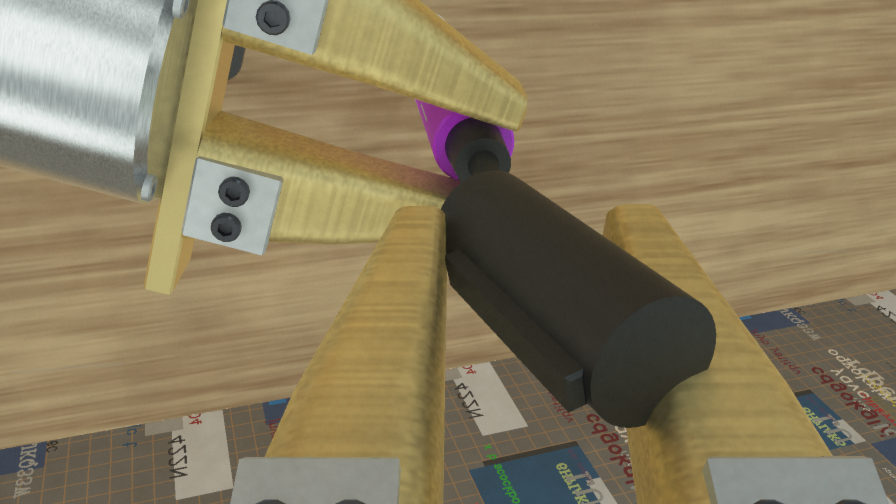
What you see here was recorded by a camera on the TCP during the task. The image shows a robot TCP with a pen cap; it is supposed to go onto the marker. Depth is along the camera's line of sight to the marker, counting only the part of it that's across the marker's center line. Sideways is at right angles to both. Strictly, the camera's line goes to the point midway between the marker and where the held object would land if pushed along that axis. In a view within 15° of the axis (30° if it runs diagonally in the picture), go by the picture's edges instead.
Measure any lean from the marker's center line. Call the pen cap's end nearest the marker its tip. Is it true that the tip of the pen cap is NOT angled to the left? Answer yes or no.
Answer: no
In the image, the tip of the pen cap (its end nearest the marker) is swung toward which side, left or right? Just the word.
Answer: left
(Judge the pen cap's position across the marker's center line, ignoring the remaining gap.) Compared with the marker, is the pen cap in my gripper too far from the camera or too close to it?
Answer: It's too close to the camera.
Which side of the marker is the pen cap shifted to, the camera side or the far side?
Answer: The camera side, 8 mm.
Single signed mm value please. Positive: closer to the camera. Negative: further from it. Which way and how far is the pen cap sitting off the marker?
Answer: 8
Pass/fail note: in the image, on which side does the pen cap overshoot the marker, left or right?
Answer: Left
